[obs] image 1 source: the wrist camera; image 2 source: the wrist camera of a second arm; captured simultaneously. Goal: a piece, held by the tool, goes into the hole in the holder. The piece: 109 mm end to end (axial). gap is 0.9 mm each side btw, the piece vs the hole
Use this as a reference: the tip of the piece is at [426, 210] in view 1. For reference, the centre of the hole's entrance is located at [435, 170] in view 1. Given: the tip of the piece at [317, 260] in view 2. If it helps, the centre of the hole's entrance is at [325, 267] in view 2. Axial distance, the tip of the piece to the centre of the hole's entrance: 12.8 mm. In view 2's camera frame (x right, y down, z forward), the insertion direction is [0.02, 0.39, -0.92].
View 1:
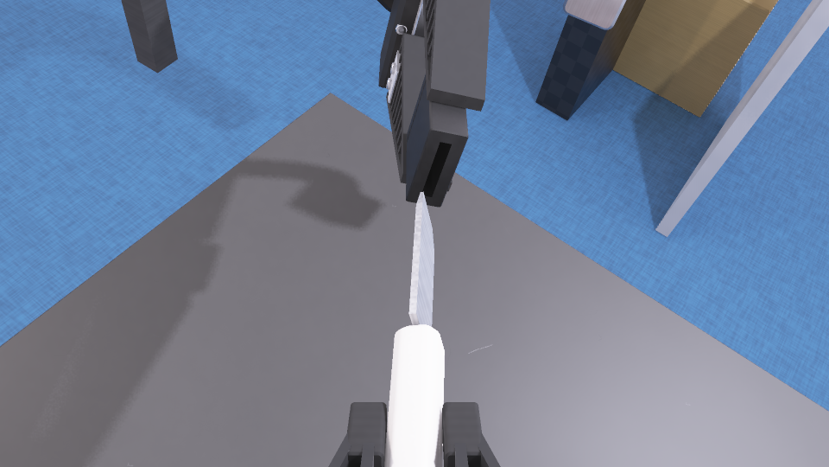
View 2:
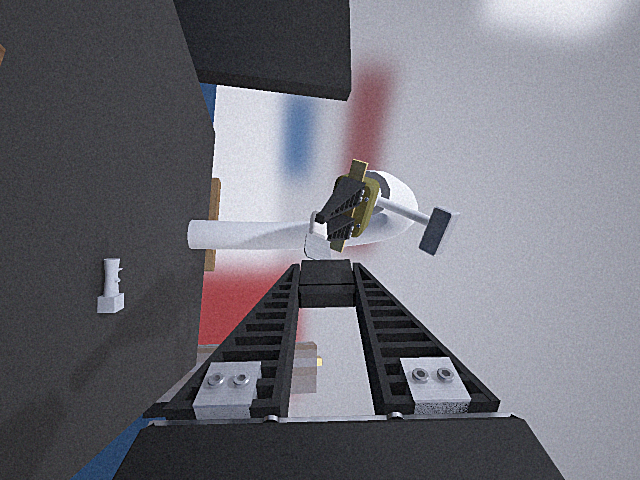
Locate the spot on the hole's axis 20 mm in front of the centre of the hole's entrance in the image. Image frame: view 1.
[437, 216]
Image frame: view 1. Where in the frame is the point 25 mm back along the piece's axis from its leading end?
[423, 274]
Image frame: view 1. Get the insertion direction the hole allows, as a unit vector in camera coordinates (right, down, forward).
[0.00, -0.73, 0.68]
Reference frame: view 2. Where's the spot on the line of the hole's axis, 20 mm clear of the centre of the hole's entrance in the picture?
[325, 253]
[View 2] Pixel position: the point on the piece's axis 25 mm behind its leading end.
[317, 247]
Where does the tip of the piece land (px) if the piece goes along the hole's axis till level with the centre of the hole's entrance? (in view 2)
[317, 270]
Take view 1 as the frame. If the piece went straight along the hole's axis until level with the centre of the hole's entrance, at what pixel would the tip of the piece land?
[426, 182]
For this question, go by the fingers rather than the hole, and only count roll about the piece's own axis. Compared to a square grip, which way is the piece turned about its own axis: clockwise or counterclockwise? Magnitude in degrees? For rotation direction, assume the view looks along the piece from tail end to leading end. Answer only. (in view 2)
11° counterclockwise
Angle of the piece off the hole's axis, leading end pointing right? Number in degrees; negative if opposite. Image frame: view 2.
0
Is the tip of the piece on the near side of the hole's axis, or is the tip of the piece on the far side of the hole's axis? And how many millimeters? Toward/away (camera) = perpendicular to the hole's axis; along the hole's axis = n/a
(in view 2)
1.7 mm to the far side
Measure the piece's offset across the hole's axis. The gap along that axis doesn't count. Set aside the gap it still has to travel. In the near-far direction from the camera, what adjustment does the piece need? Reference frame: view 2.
Move it nearer the camera.
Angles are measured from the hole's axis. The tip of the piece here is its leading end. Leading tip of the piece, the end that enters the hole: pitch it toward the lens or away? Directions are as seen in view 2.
Away
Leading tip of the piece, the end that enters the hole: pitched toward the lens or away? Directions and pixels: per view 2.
Toward the lens
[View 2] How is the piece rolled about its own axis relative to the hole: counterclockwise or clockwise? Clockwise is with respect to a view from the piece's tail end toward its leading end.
Counterclockwise
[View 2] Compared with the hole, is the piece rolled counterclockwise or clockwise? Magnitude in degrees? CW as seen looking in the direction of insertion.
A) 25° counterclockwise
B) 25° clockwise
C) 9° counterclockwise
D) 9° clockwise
A
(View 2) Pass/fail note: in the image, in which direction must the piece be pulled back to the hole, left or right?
Right
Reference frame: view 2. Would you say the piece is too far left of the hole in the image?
Yes
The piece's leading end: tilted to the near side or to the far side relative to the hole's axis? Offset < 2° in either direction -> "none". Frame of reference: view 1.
none
